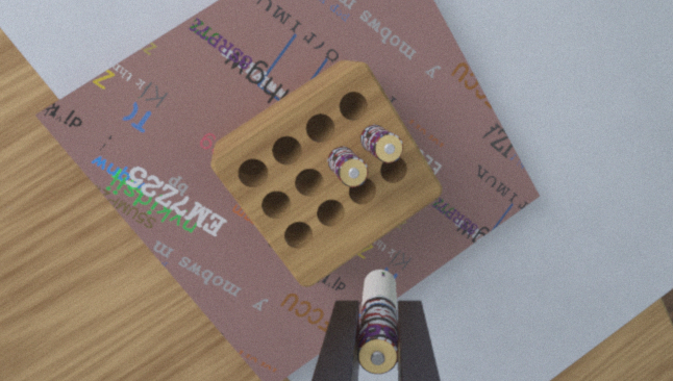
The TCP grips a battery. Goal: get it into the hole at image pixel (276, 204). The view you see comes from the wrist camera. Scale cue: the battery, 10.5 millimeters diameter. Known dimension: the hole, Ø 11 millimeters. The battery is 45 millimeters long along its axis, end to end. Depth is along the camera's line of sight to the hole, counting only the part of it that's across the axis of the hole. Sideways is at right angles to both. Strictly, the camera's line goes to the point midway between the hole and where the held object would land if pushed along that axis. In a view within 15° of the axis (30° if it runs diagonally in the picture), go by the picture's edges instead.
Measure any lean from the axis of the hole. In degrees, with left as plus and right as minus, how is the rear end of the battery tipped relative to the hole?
+14°
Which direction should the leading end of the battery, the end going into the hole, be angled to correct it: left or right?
left
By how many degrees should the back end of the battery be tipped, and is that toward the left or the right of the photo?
14°, toward the right.
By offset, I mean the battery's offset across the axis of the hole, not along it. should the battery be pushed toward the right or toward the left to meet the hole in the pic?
toward the left
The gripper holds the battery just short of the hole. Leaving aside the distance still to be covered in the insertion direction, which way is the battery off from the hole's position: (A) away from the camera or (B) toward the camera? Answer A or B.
A
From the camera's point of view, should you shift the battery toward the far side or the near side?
The near side
